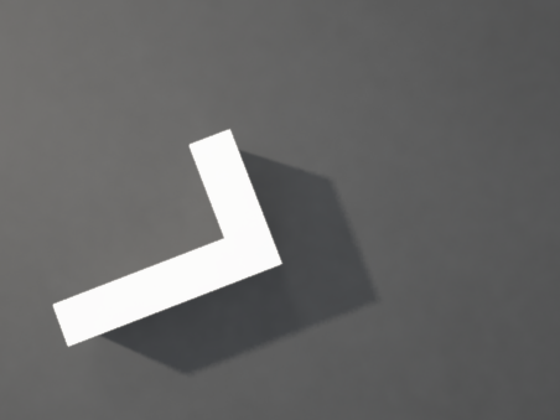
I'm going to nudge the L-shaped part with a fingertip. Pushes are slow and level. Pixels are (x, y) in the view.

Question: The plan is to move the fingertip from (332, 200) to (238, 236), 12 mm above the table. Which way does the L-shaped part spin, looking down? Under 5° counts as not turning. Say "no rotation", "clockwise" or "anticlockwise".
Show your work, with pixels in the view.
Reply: In the view, it goes mostly left.
The center of mass is at (192, 253).
The push's line passes through the center of mass.
Pushing left, through the center of mass, slides it with almost no turn.
Answer: no rotation
